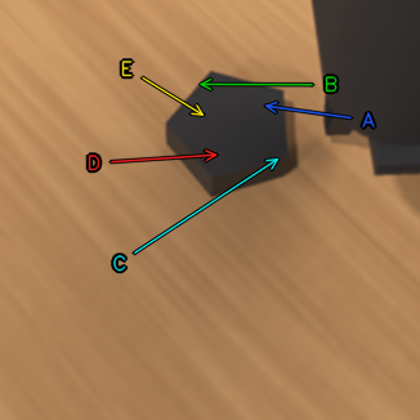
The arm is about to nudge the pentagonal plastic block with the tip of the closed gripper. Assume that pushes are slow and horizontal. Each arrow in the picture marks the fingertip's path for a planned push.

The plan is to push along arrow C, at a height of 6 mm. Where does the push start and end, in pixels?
From [134, 253] to [277, 159]

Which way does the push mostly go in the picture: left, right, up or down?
right

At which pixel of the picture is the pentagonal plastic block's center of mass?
[231, 133]

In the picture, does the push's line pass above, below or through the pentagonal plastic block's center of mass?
Below it

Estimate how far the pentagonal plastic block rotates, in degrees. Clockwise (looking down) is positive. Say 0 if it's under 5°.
-47
